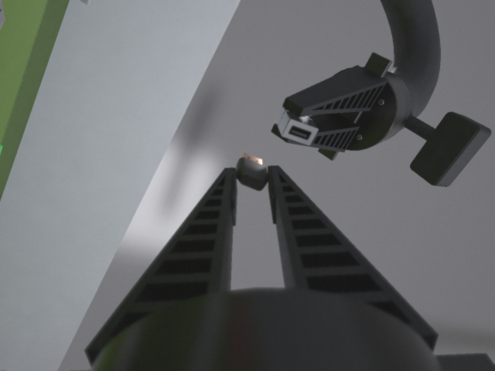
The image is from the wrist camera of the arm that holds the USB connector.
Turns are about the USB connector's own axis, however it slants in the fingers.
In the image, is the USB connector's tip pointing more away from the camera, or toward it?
Away
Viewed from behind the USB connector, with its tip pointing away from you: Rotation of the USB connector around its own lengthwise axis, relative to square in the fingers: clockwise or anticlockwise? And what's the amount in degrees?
Clockwise, 27.1°
